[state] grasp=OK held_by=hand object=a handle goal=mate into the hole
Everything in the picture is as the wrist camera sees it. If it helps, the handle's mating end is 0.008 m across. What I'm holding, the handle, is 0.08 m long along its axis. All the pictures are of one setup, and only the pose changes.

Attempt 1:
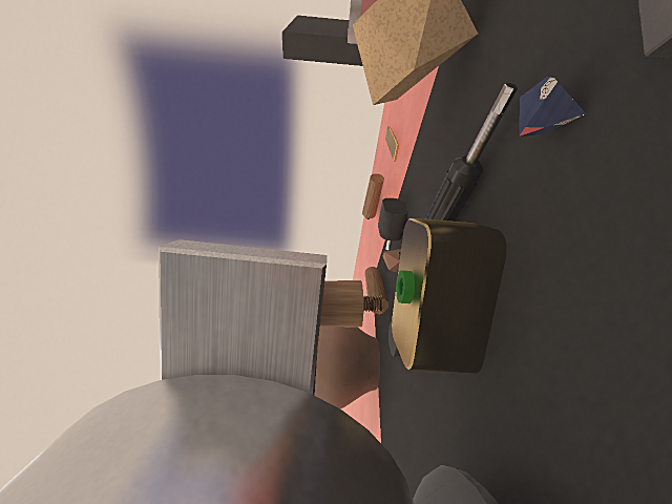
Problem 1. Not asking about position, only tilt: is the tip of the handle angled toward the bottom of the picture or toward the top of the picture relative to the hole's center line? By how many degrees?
4 degrees up
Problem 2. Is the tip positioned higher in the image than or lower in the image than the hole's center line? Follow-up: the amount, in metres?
0.009 m lower
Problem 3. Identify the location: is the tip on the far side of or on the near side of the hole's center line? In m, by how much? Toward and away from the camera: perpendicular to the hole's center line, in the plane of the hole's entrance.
0.002 m to the far side
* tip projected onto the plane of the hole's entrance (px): (398, 304)
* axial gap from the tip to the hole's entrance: 0.008 m

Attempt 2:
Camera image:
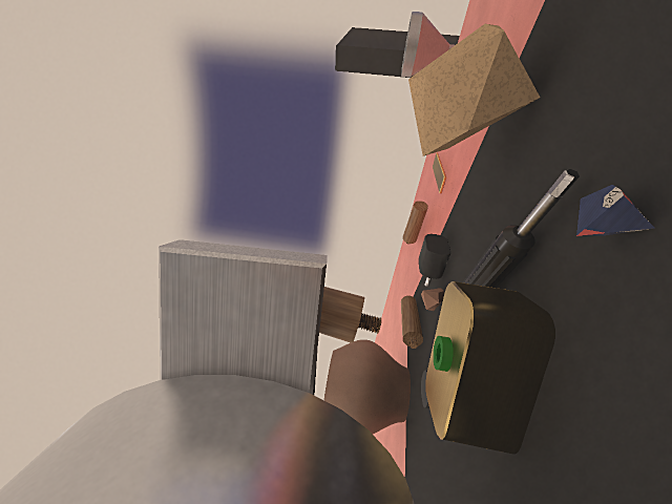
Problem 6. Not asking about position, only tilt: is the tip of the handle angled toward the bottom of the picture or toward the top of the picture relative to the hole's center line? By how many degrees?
6 degrees down
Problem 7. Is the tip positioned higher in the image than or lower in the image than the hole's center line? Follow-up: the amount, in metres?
0.007 m higher
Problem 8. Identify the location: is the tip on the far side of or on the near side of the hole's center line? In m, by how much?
0.008 m to the near side
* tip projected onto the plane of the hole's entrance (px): (444, 337)
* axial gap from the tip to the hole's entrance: 0.030 m

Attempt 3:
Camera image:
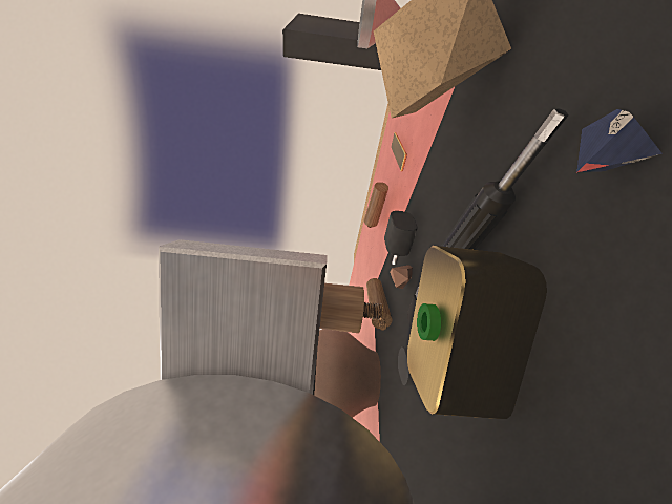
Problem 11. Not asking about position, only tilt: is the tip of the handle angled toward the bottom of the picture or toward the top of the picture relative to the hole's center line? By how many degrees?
1 degree down
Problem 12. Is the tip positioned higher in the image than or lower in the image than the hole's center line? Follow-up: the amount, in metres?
0.003 m higher
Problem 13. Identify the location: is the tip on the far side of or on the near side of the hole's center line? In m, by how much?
0.012 m to the far side
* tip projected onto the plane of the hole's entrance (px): (413, 314)
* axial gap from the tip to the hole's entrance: 0.016 m

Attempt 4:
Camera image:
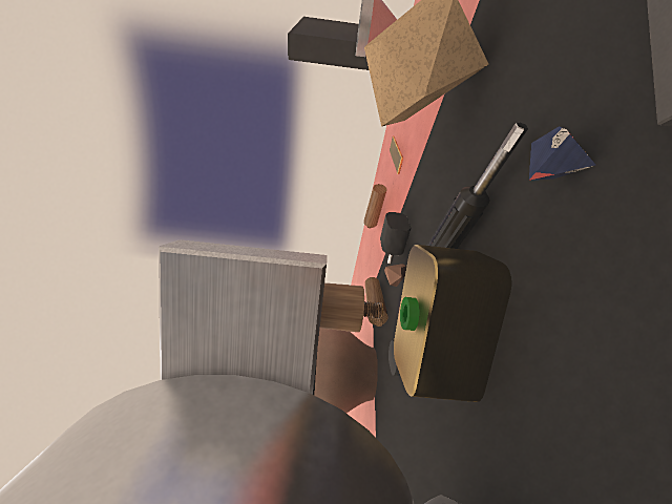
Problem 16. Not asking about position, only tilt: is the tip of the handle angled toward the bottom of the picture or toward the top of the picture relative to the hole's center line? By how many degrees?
0 degrees
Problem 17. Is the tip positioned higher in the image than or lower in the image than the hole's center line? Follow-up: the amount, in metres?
0.000 m
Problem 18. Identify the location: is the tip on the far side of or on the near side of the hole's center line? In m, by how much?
0.000 m
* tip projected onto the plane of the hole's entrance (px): (404, 313)
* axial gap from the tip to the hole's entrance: 0.011 m
